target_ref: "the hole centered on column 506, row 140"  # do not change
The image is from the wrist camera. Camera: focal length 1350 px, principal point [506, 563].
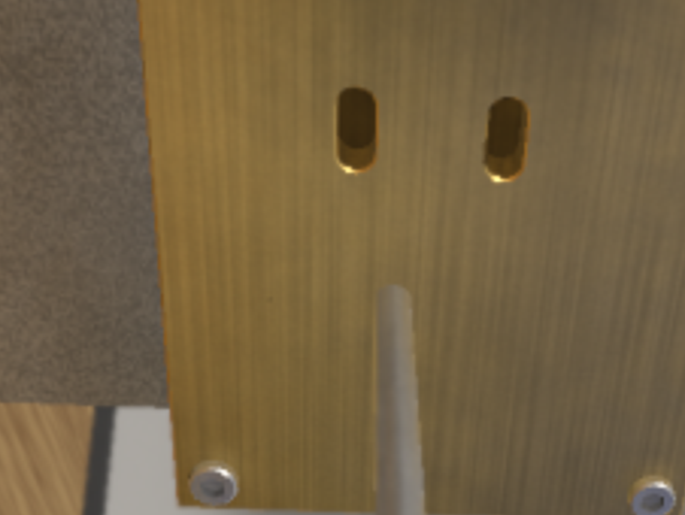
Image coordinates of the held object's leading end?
[391, 325]

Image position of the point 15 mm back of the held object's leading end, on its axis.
[395, 413]

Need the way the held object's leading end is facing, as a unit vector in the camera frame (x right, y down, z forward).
[-0.09, -0.63, 0.77]

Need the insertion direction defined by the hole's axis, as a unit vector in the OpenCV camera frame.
[-0.07, -0.64, 0.76]

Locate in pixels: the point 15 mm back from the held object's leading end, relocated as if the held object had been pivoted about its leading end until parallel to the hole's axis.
[391, 415]

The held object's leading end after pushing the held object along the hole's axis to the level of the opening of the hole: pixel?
[390, 133]

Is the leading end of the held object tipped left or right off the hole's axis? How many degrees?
1 degree left

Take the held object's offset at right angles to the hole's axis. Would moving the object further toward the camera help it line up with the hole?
No

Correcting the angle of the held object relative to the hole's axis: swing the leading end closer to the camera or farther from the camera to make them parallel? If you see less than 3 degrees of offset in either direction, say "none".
none

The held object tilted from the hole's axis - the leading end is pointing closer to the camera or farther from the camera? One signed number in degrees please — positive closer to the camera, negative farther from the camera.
-1
